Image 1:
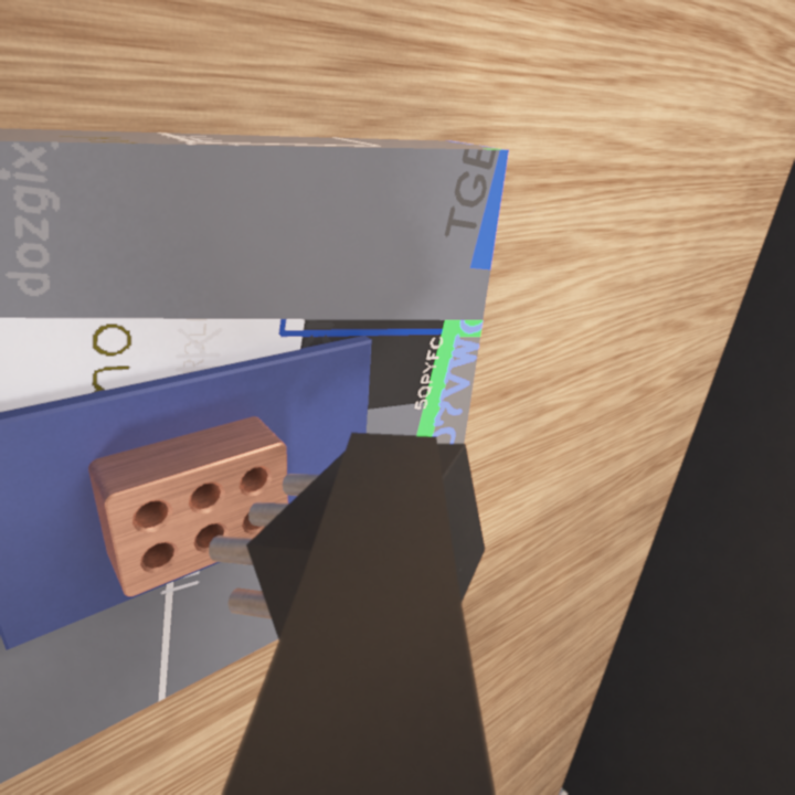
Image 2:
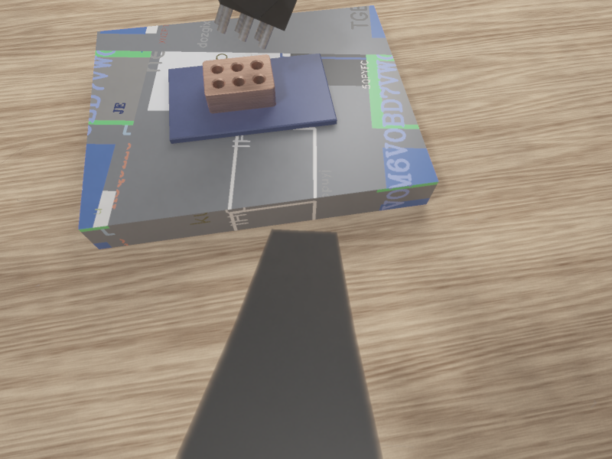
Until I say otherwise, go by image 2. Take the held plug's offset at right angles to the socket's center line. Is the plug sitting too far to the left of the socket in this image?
No

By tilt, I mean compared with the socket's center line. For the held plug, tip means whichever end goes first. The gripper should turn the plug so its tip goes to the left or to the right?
So the tip goes to the right.

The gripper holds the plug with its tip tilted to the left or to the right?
The tip is tilted to the left.

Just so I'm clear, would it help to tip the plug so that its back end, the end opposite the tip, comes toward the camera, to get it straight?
Yes

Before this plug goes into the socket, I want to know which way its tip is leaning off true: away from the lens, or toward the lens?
Toward the lens

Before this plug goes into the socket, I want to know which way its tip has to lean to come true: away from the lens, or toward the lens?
Away from the lens

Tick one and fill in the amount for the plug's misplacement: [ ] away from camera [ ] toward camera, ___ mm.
Away from camera, 6.9 mm
